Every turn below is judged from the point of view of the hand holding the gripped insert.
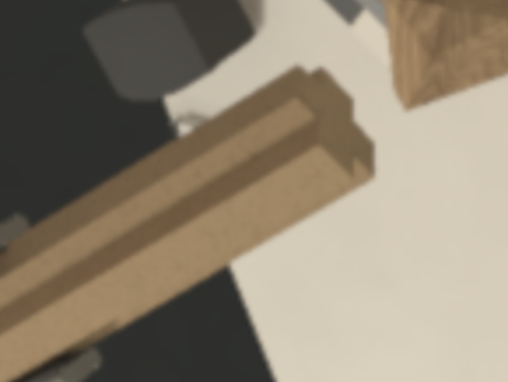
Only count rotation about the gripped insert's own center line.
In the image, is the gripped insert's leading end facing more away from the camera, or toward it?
toward

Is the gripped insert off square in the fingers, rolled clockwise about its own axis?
yes
